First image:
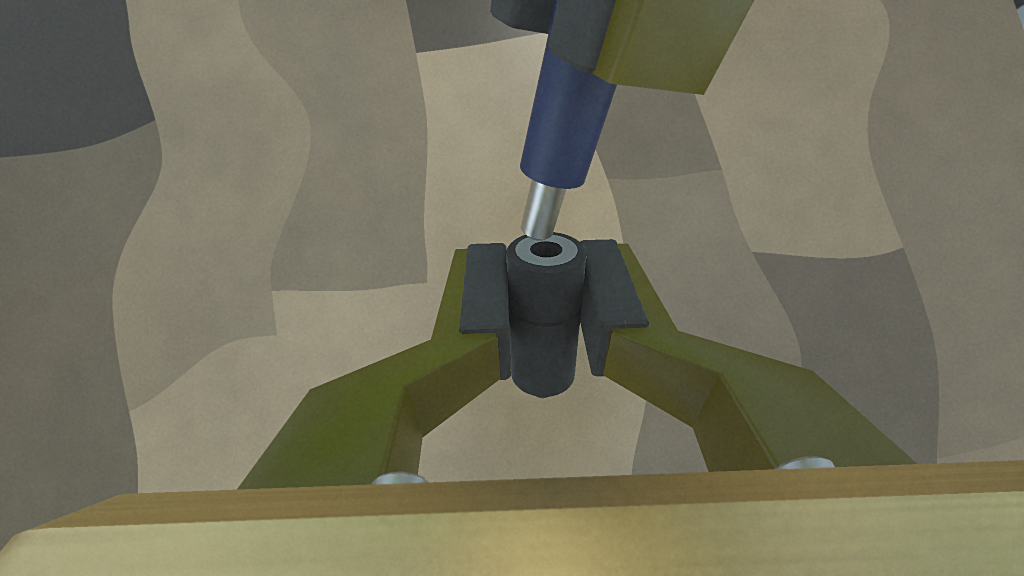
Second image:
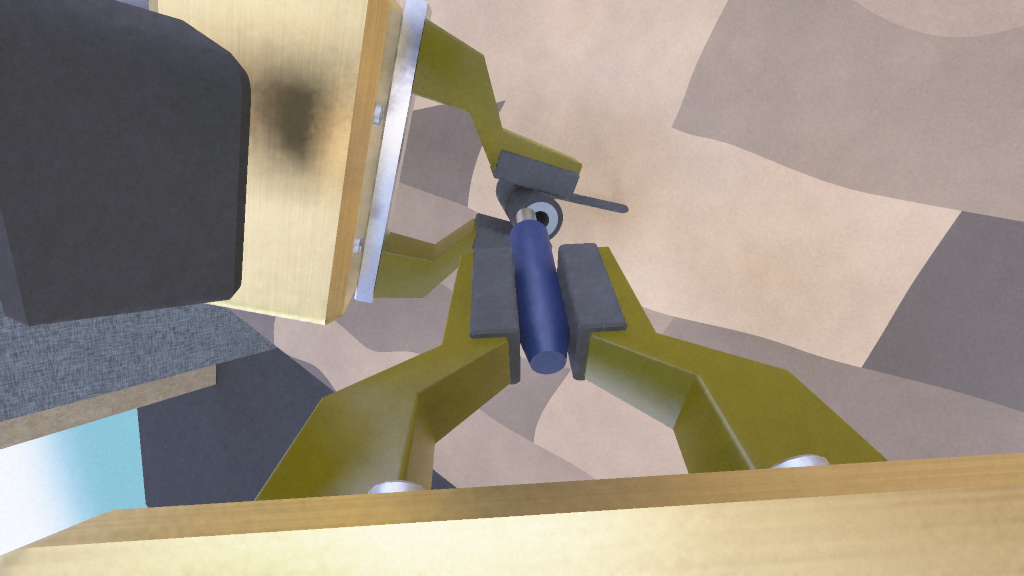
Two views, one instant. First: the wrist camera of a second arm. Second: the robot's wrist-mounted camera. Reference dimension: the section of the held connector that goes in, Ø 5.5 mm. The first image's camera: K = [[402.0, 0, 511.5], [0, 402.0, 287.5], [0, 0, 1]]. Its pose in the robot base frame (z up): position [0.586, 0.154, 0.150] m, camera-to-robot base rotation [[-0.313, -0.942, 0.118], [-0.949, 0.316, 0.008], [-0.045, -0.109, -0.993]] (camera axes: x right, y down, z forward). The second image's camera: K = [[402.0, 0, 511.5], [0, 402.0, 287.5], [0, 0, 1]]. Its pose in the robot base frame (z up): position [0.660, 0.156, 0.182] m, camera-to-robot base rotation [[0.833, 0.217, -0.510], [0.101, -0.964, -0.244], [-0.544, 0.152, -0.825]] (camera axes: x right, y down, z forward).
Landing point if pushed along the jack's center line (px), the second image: [520, 207]
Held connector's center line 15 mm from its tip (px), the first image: [559, 146]

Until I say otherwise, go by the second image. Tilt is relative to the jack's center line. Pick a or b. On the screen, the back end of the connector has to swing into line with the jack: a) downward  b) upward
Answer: b

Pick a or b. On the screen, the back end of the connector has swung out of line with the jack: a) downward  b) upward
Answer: a
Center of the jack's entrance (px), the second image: [539, 220]

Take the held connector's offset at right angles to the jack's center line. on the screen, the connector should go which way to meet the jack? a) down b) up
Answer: a

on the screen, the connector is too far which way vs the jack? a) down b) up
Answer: b
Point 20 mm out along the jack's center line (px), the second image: [559, 247]
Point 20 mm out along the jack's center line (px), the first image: [549, 142]
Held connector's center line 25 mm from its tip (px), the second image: [533, 269]

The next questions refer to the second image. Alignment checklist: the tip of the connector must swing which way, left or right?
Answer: left

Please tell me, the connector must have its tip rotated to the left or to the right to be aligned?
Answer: To the left.
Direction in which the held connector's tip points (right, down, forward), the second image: [-0.05, -0.64, 0.77]
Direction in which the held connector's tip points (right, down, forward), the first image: [-0.19, 0.75, 0.63]
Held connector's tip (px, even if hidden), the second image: [525, 215]
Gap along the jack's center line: 7.2 mm
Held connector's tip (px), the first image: [535, 233]
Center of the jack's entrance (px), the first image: [546, 249]
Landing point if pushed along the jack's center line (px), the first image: [535, 270]
